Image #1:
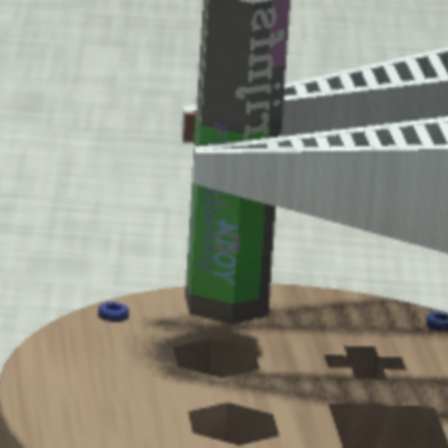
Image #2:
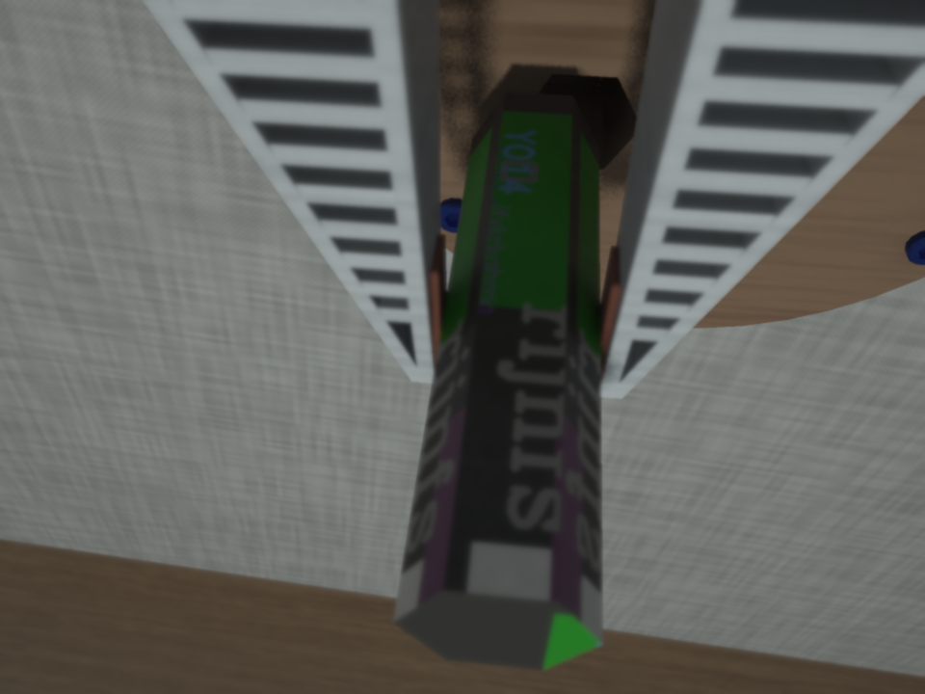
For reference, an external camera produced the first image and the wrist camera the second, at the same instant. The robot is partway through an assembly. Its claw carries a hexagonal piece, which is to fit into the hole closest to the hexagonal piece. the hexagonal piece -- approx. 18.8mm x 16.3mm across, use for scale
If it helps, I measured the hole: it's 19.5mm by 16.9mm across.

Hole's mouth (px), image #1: [216, 358]
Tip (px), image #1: [226, 306]
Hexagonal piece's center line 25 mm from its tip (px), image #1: [233, 194]
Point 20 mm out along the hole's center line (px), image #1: [222, 268]
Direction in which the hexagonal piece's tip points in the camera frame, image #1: [-0.01, 0.96, 0.29]
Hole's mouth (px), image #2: [579, 124]
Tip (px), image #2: [535, 142]
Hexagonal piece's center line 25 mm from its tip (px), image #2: [526, 258]
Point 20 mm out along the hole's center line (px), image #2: [577, 206]
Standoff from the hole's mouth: 8.7 mm
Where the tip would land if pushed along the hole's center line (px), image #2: [537, 109]
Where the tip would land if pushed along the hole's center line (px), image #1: [223, 344]

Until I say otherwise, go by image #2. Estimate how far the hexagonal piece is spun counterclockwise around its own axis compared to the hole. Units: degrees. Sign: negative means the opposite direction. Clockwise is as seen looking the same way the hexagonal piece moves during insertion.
0

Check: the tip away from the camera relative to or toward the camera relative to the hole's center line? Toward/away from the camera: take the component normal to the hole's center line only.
Toward

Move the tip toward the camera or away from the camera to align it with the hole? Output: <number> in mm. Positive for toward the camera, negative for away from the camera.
-2.6

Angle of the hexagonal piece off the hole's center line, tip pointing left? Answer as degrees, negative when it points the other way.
0

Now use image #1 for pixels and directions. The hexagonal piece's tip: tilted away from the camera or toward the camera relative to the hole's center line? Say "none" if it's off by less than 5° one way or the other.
none
